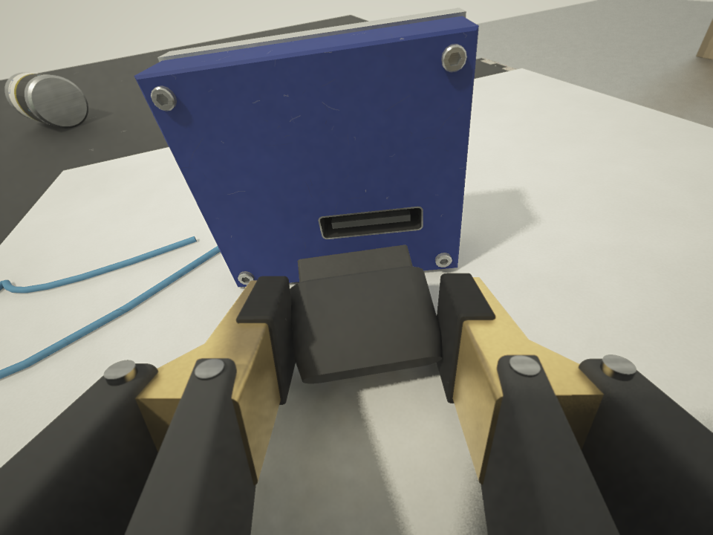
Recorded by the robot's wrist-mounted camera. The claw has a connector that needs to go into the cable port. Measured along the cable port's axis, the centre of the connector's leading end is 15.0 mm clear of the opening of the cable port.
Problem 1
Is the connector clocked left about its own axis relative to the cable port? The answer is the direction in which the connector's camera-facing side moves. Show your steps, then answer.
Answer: Across its leading end, its midline runs from [298, 265] to [405, 250]
Matched to the cable port, that would run from [299, 268] to [406, 248]
So it's rolled about 6° right
So: No
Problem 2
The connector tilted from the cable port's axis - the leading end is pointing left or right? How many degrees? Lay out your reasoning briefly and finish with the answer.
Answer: Leading end at [353, 258]
30 mm back along its center line: [371, 359]
If it were straight, that would be at [351, 342]
The difference has a component of 19.0 px right
At about 4.14 px/mm, that's 19.0 / 4.14 = 4.6 mm
Its tail end leans asin(4.6 / 30) = 9° that way, so its leading end points left
So: 9° left
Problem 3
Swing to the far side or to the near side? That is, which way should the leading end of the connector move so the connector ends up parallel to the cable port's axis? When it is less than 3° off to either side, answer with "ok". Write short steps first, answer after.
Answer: If it were straight, the connector would be seen about 40° from end-on
It's seen about 60° from end-on
Its tail end leans 60 - 40 = 20° to the far side, so its leading end points to the near side
So: Far side
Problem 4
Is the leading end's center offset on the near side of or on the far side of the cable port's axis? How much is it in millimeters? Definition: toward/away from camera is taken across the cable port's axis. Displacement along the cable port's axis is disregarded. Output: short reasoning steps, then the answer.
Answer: Leading end at [353, 258], cable port at [370, 223]
Gap along the axis ≈ 15.0 mm
Pushed straight in, it lands at [353, 228]
Its miss has a component of 4.7 px to the far side
Scale that way ≈ 2.55 px/mm
Offset = 4.7 / 2.55 = 1.8 mm
So: 1.8 mm to the far side
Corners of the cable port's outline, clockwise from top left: [319, 218], [421, 207], [421, 228], [323, 238]
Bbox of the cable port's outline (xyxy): [319, 207, 421, 238]
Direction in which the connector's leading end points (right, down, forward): [-0.16, -0.87, 0.47]
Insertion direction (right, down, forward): [0.00, -0.66, 0.75]
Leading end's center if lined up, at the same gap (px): [372, 252]
